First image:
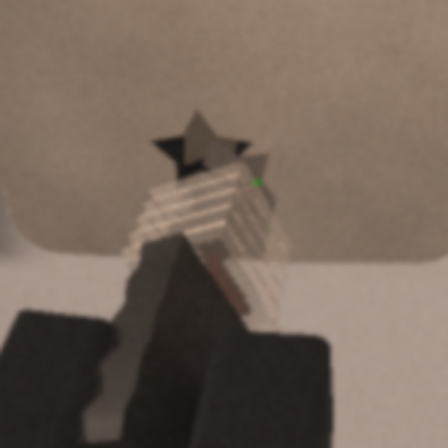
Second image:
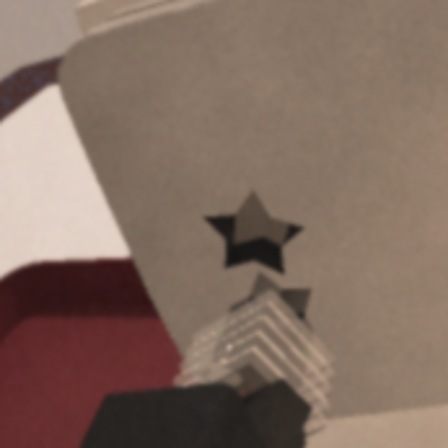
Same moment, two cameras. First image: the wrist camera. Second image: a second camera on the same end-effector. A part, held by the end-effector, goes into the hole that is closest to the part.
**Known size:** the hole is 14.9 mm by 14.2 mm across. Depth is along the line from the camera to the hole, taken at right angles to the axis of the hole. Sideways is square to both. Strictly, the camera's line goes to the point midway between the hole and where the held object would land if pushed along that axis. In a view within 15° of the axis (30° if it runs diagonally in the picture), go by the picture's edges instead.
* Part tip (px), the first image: (234, 176)
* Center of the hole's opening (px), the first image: (202, 156)
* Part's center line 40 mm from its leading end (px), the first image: (162, 431)
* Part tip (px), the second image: (276, 306)
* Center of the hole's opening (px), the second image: (253, 236)
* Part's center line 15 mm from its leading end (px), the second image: (254, 380)
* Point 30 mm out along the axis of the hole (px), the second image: (201, 385)
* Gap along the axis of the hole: 9 mm
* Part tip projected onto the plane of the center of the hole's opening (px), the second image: (287, 268)
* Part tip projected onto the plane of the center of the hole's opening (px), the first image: (243, 138)
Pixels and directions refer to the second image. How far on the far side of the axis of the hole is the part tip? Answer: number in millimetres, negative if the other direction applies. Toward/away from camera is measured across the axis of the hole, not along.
4
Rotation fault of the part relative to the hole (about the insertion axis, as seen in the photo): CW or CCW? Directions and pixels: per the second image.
CCW
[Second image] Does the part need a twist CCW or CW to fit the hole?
It needs a 22° twist CW.
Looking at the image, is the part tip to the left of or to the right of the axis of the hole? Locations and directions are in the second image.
Right
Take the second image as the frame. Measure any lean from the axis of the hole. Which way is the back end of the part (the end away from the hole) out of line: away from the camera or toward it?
Toward it
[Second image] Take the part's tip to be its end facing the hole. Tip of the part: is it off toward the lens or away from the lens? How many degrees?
Away from the lens, 2°
